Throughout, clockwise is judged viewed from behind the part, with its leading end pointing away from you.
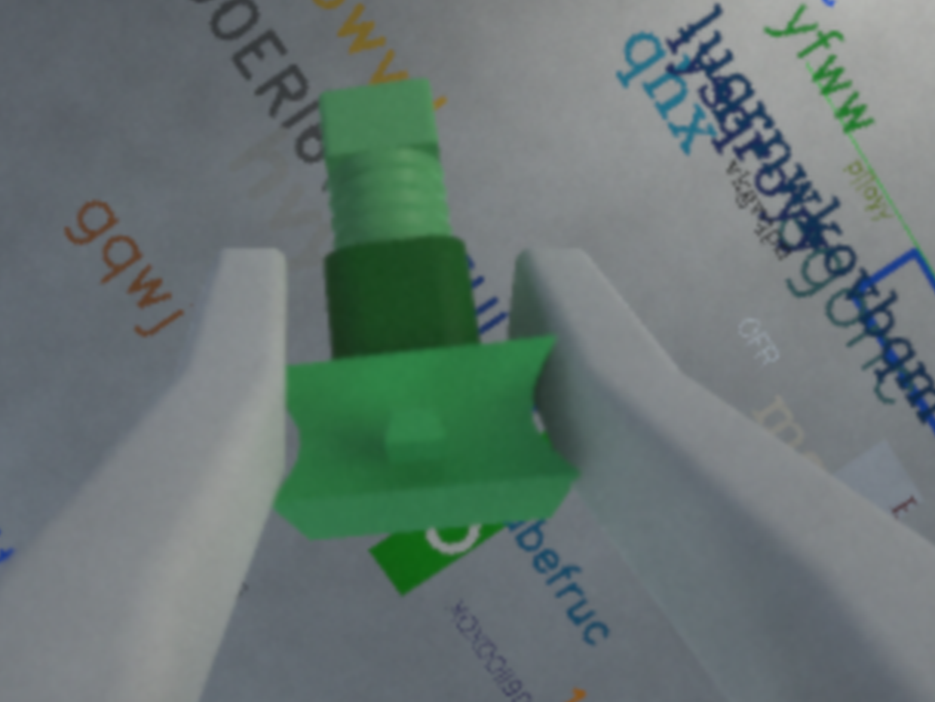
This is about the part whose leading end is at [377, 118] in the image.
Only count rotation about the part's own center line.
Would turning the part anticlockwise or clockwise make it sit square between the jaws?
clockwise
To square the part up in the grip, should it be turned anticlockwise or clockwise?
clockwise
